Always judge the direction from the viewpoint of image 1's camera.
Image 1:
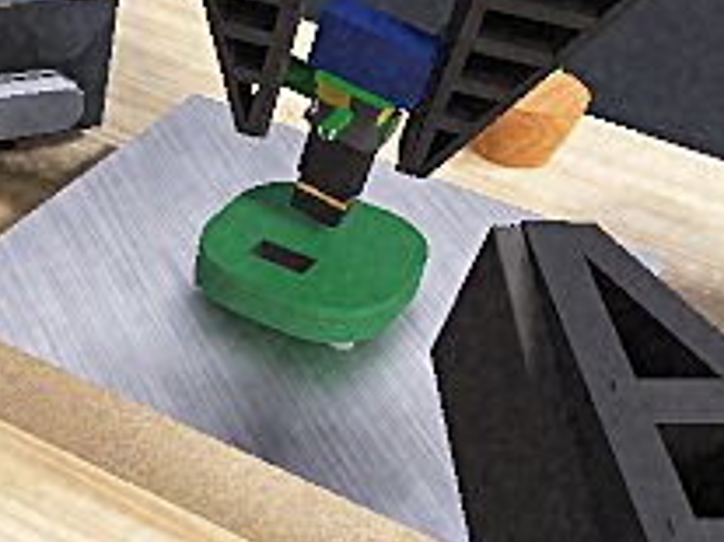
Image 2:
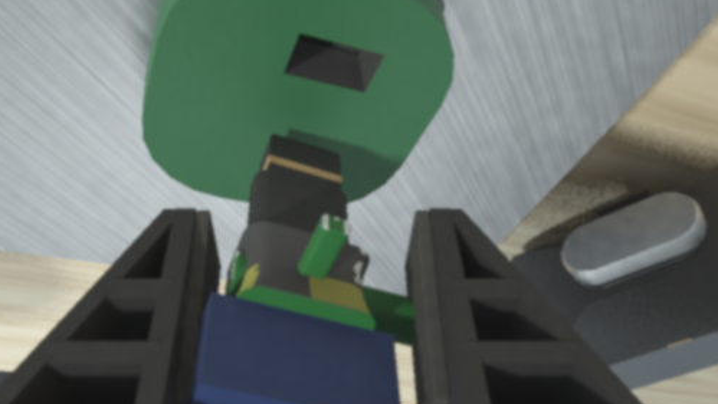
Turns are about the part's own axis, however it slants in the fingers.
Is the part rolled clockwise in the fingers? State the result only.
Yes
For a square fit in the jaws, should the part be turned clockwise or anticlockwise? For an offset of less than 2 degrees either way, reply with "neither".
Anticlockwise
